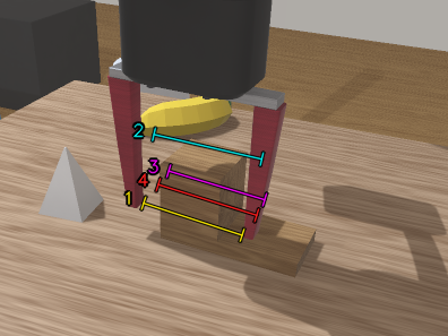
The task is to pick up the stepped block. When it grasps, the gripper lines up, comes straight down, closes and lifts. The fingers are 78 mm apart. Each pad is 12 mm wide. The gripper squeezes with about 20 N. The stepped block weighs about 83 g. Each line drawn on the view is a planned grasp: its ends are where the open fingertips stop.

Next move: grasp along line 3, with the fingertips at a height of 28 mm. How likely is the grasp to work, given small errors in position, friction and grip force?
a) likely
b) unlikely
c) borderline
a
